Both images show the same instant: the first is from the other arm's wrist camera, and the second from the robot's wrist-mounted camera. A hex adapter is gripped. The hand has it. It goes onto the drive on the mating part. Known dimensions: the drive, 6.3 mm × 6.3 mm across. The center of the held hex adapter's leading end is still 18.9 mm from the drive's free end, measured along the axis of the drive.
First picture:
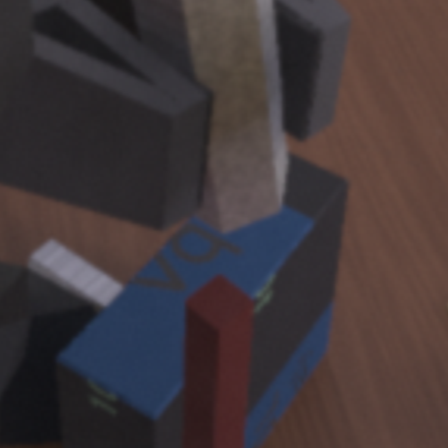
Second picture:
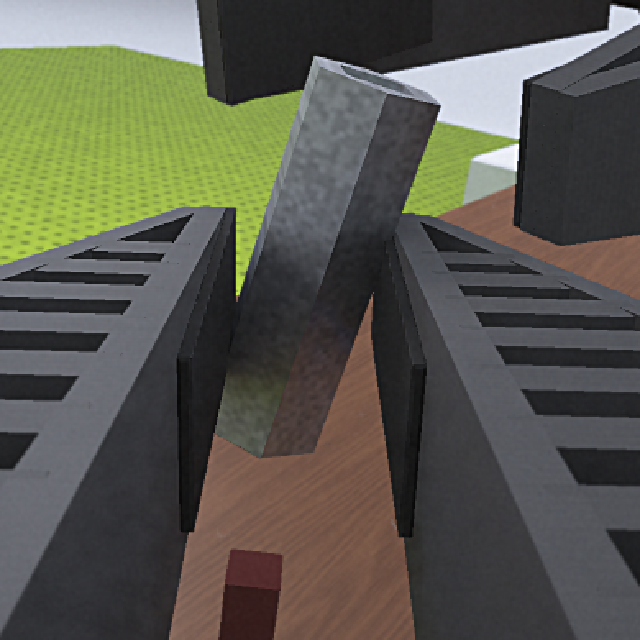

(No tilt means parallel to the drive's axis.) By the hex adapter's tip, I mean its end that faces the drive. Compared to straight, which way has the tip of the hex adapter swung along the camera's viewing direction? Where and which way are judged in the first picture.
Away from the camera
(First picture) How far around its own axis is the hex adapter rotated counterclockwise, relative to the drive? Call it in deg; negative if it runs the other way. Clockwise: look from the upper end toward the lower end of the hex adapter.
5
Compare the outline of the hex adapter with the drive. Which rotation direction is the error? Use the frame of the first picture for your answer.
Counterclockwise
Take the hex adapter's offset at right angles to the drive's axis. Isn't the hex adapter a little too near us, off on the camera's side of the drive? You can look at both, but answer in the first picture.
No
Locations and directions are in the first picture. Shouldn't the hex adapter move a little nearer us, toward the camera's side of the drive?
Yes
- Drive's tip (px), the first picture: x=219, y=301
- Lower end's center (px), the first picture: x=232, y=184
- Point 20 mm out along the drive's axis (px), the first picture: x=224, y=184
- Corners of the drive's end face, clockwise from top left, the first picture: x=183, y=301, x=219, y=272, x=255, y=301, x=218, y=331
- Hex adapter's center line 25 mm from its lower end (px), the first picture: x=209, y=31
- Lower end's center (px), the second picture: x=258, y=425
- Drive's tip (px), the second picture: x=254, y=568
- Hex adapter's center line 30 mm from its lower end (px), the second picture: x=346, y=168
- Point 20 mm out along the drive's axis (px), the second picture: x=273, y=417
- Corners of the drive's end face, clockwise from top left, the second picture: x=230, y=548, x=283, y=554, x=280, y=590, x=224, y=584
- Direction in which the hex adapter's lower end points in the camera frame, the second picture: [-0.31, 0.90, 0.31]
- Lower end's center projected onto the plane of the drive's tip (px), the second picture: x=242, y=567
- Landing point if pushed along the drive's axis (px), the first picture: x=227, y=294
